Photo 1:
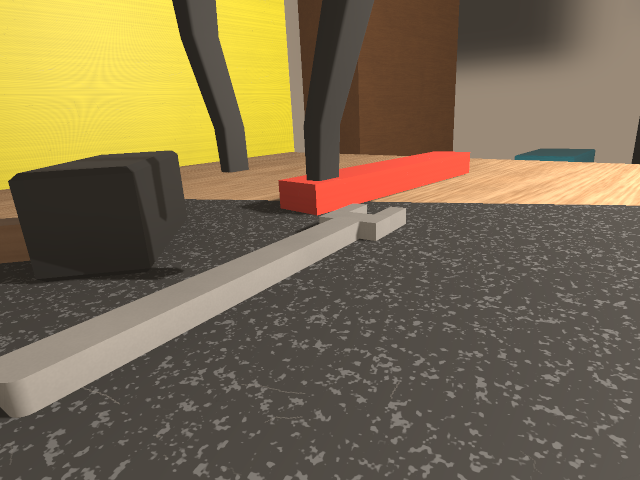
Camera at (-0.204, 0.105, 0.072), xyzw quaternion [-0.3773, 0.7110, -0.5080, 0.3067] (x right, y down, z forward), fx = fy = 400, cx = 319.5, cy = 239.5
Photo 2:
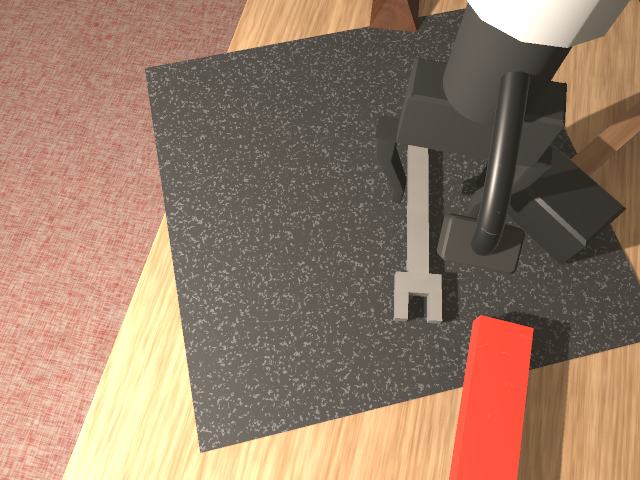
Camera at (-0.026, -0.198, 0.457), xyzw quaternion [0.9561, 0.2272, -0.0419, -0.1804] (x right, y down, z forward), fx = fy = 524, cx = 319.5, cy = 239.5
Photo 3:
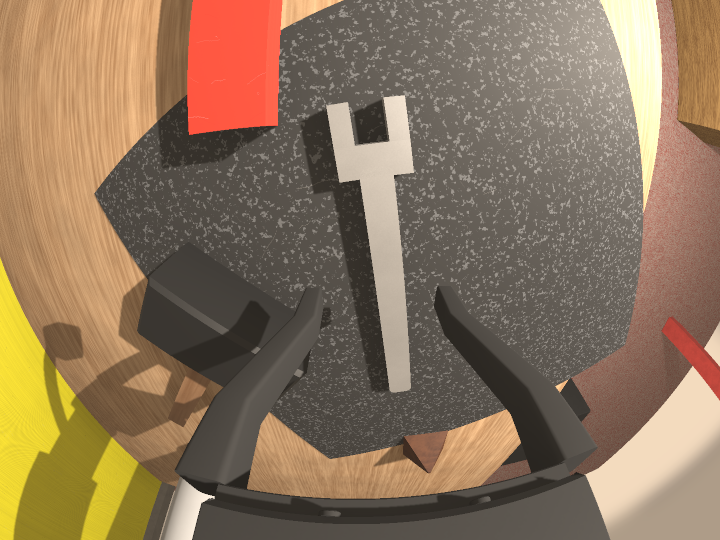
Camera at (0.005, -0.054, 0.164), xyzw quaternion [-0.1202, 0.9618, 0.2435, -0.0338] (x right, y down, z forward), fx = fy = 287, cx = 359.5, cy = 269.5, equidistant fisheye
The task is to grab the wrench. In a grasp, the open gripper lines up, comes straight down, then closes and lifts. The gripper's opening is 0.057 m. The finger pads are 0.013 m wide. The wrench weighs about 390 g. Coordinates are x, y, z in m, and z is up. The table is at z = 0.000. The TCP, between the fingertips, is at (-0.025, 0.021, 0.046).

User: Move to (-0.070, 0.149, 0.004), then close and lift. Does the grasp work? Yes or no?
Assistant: No

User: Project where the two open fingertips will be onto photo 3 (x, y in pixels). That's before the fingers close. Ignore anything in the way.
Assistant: (352, 395) and (414, 393)

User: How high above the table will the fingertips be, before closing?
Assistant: 0.004 m
